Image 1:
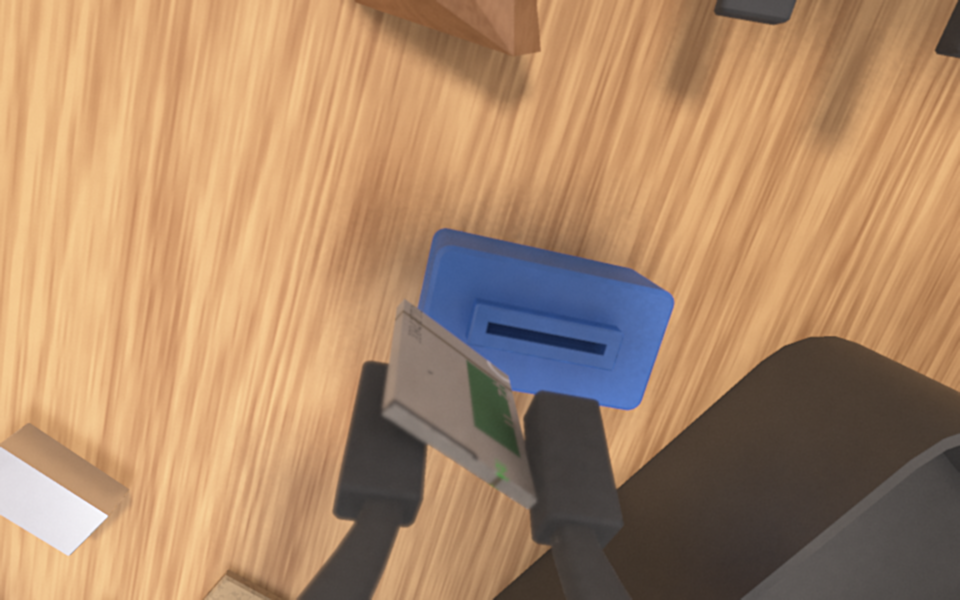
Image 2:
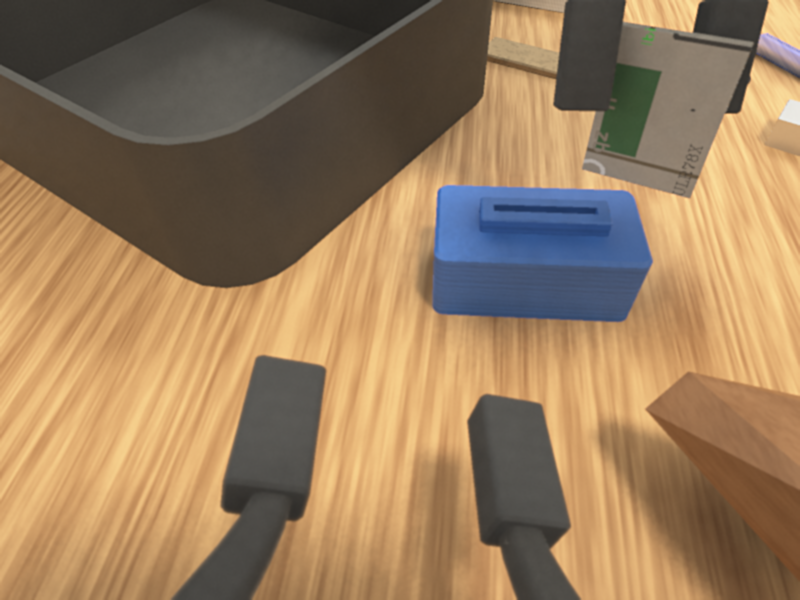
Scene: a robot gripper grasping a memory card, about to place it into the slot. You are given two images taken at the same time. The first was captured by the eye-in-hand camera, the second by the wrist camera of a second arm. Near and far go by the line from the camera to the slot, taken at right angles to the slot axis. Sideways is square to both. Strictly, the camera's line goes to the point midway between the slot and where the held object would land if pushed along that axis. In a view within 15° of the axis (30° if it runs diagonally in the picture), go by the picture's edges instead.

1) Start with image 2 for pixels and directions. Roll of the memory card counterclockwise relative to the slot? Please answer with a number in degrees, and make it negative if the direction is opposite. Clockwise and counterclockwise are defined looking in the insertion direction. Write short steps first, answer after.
Across its leading end, its midline runs from (582, 167) to (690, 197)
Matched to the slot, that would run from (580, 180) to (689, 183)
So it's rolled about 28° clockwise
So: -28
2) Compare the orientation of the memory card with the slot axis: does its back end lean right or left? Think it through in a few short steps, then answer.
Leading end at (634, 181)
30 mm back along its center line: (678, 43)
If it were straight, that would be at (684, 51)
The difference has a component of 6.2 px left
At about 5.73 px/mm, that's 6.2 / 5.73 = 1.1 mm
Its back end leans asin(1.1 / 30) = 2° that way, so its leading end points right
So: left
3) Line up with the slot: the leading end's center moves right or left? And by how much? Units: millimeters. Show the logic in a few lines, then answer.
Leading end at (634, 181), slot at (545, 209)
Gap along the axis ≈ 7.7 mm
Pushed straight in, it lands at (625, 207)
Its miss has a component of 75.9 px right
Scale that way ≈ 4.39 px/mm
Offset = 75.9 / 4.39 = 17.3 mm
So: 17.3 mm left
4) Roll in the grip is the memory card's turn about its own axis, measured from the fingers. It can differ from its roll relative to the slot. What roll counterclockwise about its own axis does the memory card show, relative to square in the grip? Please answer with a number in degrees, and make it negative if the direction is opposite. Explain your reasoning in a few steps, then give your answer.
Across its leading end, its midline runs from (582, 167) to (690, 197)
Square in the fingers, that would run from (580, 180) to (689, 183)
So it's rolled about 28° clockwise
So: -28
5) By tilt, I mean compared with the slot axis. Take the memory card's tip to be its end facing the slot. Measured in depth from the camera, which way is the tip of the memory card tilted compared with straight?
Toward the camera
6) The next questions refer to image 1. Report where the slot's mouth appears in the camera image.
(547, 339)
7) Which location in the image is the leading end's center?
(454, 342)
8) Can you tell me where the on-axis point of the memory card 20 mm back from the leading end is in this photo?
(459, 406)
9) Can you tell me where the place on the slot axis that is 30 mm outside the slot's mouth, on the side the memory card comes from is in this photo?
(593, 412)
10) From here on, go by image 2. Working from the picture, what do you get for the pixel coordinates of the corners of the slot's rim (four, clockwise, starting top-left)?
(493, 204), (597, 207), (598, 214), (493, 211)
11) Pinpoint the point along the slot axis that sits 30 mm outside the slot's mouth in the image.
(572, 91)
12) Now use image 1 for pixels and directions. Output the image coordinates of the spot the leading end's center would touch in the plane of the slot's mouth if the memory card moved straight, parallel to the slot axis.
(451, 327)
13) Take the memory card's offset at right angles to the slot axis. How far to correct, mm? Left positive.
-16.1 mm
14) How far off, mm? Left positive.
16.1 mm
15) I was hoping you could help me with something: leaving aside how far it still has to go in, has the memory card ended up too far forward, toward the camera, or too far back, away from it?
forward
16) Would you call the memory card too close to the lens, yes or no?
Yes
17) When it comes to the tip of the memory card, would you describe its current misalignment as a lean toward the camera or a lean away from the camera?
Toward
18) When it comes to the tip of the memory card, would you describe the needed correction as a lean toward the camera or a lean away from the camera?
Away
